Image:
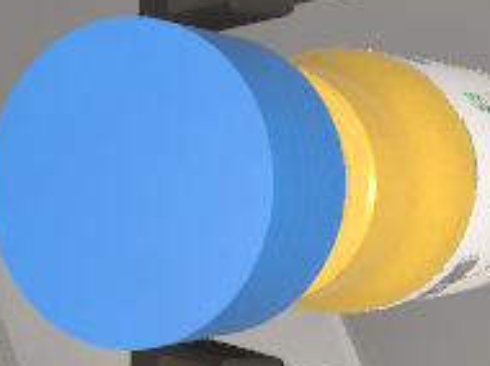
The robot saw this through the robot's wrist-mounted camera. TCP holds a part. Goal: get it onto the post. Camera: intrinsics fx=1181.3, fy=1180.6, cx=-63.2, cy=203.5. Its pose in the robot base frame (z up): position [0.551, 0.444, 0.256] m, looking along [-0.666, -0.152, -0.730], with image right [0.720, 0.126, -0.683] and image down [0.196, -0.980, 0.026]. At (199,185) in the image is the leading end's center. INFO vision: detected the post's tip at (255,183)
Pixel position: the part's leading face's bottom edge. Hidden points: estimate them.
(201,335)

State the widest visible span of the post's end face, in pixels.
231

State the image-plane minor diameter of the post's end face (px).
211

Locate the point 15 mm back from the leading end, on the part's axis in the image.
(145,184)

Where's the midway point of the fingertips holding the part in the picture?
(161,184)

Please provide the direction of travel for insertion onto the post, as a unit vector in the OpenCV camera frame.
[0.68, -0.03, 0.73]

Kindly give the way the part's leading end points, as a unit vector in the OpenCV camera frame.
[0.66, 0.00, 0.75]

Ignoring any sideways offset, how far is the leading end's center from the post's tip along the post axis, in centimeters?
1.97 cm

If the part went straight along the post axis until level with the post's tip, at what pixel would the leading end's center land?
(263,183)

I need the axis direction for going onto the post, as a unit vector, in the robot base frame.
[0.00, 0.00, -1.00]

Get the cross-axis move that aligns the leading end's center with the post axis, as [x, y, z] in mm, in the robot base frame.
[-1.4, -0.2, 0.0]

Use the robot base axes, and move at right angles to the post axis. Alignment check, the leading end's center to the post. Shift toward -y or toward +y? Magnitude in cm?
0.02 cm -y

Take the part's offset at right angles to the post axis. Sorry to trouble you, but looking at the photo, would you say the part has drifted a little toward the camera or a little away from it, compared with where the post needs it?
toward

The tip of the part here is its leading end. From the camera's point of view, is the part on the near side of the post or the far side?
The near side.

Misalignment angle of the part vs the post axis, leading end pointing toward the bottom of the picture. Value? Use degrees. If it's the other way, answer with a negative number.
1

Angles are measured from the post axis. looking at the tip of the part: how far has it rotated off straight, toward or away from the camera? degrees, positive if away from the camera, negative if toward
+2°

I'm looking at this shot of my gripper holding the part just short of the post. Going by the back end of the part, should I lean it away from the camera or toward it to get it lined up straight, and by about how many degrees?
Away from the camera, 2°

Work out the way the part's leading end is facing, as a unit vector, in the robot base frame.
[-0.02, -0.03, -1.00]
